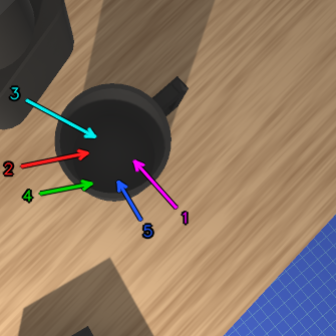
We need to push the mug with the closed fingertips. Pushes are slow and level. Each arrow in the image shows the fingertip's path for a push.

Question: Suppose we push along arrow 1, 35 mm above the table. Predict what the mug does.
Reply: It slides along with almost no turn.
